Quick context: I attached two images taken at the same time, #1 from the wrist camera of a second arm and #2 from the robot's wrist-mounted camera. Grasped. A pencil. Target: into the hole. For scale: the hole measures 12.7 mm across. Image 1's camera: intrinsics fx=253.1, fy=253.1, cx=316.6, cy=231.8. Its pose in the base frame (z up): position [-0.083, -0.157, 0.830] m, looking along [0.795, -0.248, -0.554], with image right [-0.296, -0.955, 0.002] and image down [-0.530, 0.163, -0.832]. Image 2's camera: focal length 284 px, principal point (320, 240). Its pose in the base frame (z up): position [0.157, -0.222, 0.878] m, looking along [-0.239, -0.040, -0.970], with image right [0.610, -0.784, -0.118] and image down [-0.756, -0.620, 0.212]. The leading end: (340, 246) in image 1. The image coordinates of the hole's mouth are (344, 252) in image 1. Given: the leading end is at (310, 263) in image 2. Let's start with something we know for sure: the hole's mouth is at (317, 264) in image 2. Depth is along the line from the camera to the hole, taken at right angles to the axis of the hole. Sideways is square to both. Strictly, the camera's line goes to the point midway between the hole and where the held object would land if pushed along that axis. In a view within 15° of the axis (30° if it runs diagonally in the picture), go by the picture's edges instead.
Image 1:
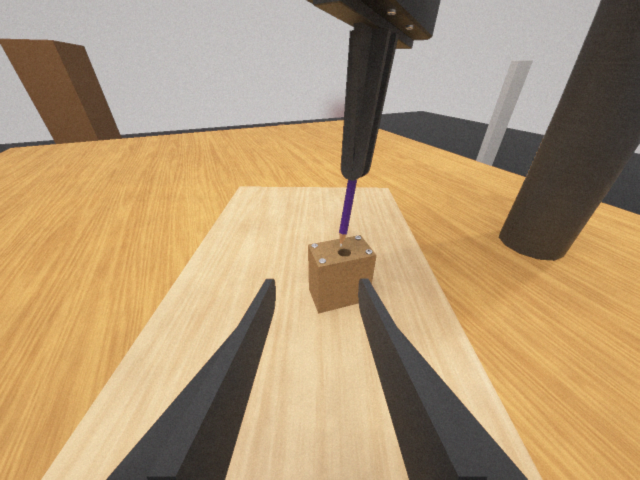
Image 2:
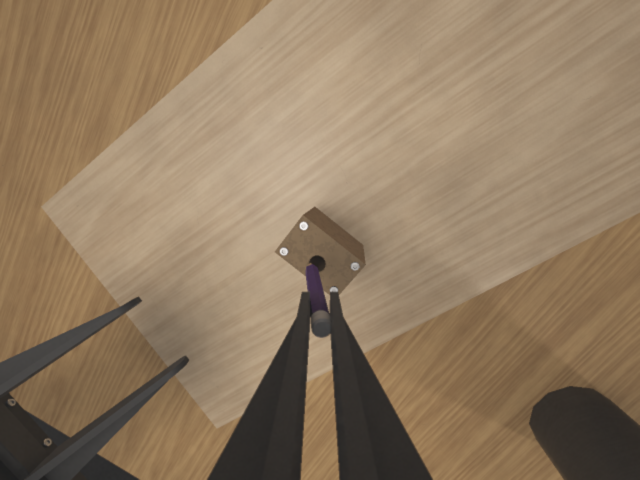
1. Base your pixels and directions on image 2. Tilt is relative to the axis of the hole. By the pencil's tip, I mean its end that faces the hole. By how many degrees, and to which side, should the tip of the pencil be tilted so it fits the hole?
11° to the right

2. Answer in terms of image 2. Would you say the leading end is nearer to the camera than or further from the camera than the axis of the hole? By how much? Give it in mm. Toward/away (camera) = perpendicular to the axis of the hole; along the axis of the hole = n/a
nearer, 0.7 mm

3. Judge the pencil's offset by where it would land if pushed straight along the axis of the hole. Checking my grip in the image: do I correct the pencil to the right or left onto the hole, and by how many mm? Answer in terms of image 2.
Right, 4.5 mm
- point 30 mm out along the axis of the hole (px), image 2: (311, 278)
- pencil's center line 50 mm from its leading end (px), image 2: (315, 291)
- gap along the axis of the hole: 7.8 mm
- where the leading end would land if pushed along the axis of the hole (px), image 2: (311, 260)
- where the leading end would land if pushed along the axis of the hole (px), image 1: (340, 253)
